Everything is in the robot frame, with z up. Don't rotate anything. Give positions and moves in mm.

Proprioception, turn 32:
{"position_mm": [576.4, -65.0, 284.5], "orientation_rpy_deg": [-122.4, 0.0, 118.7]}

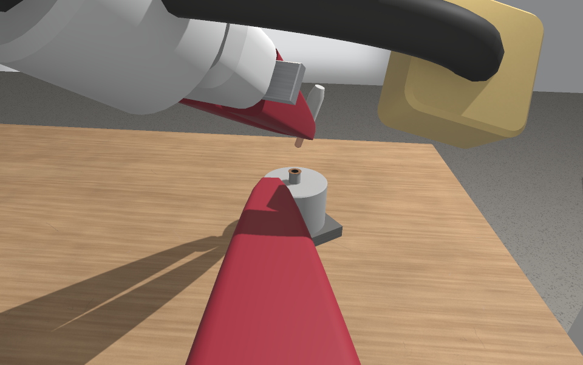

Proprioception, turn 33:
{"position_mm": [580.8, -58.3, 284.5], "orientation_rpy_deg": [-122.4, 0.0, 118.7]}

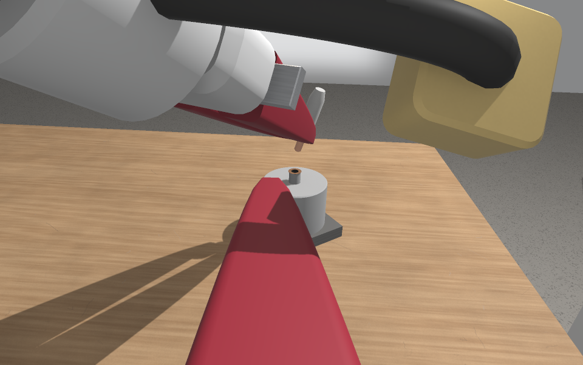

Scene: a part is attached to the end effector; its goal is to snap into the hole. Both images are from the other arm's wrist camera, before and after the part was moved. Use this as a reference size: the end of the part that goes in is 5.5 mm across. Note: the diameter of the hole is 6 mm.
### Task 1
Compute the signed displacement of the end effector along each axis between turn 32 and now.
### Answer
[4.4, 6.7, 0.0]
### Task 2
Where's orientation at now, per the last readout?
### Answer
[-122.4, 0.0, 118.7]
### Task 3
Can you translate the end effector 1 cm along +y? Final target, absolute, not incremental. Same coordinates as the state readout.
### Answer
[580.8, -48.3, 284.5]
